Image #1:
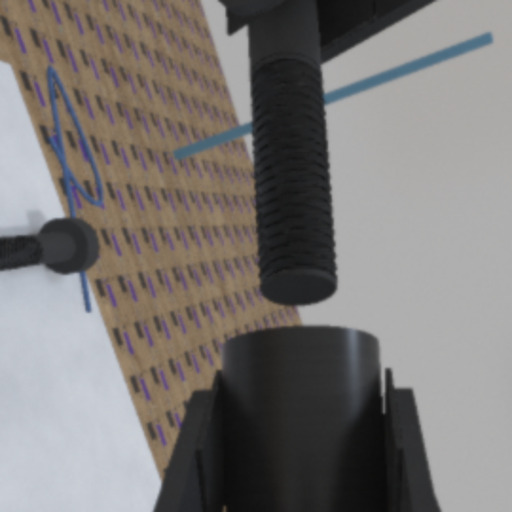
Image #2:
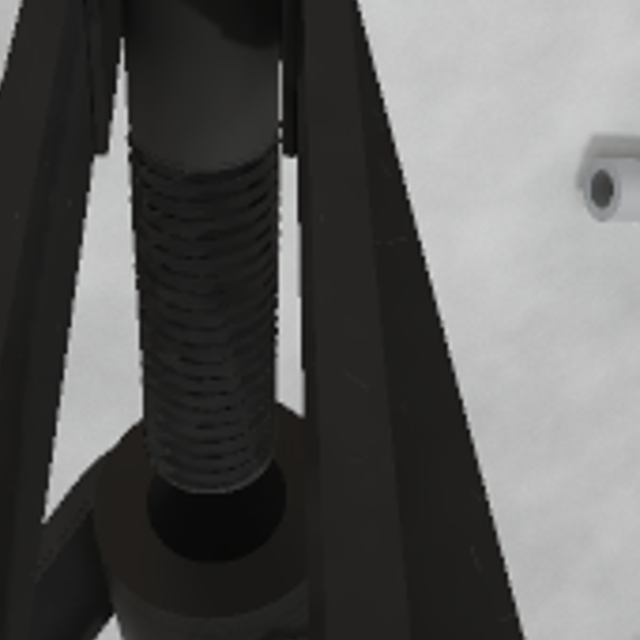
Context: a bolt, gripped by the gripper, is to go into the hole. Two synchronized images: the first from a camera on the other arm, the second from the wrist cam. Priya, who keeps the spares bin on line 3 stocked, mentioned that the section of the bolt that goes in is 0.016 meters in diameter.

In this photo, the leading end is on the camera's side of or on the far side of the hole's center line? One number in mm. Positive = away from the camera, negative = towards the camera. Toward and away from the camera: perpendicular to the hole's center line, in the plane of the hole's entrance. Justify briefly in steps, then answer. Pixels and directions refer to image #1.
Image #1: leading end at [299, 291], hole at [300, 347]
Image #2: leading end at [210, 440], hole at [216, 497]
Let g be the gap along the axis, d the offset away from image #1's camera, and s the offset to the right in image #1
s ≈ 0.1 mm
In image #1 it looks 11.0 mm out along the axis: 0.97 g - 0.25 d = 11.0
In image #2 it looks 0.4 mm across the axis (right is positive): 0.89 d + 0.46 s = 0.4
Solving: g = 11.4 mm, d = 0.4 mm
Final answer: 0.4

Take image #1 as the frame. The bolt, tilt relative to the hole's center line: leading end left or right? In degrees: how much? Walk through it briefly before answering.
Leading end at [299, 291]
50 mm back along its center line: [286, 77]
If it were straight, that would be at [289, 59]
The difference has a component of 4.5 px left
At about 4.75 px/mm, that's 4.5 / 4.75 = 0.9 mm
Its back end leans asin(0.9 / 50) = 1° that way, so its leading end points right
Final answer: 1 degree right

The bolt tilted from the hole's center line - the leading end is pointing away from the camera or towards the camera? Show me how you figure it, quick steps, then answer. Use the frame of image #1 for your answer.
Leading end at [299, 291]
50 mm back along its center line: [286, 77]
If it were straight, that would be at [289, 59]
The difference has a component of 16.5 px away from the camera
At about 2.86 px/mm, that's 16.5 / 2.86 = 5.8 mm
Its back end leans asin(5.8 / 50) = 7° that way, so its leading end points towards the camera
Final answer: towards
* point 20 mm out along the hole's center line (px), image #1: [296, 249]
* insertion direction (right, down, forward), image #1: [0.04, 0.99, -0.16]
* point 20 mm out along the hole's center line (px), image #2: [200, 397]
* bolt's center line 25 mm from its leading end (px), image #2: [207, 289]
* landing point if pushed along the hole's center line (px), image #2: [219, 496]
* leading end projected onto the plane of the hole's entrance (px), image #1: [301, 347]
